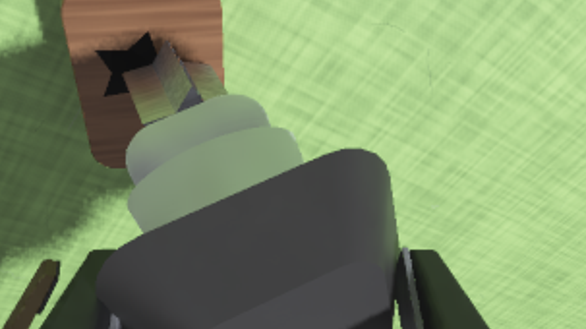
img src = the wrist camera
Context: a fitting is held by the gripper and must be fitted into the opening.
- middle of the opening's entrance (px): (138, 71)
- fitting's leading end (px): (167, 80)
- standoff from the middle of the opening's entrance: 4 mm
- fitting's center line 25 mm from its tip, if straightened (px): (176, 145)
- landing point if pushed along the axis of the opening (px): (165, 71)

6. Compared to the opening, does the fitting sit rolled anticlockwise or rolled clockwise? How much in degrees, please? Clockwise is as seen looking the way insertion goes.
14° anticlockwise

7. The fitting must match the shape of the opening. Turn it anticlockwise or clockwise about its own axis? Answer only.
clockwise

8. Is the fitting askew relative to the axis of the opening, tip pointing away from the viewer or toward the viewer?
away

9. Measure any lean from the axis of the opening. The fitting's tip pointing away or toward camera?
away

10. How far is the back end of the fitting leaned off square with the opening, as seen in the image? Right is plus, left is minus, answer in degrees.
10°

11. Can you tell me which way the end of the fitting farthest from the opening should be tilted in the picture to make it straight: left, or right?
Left
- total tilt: 11°
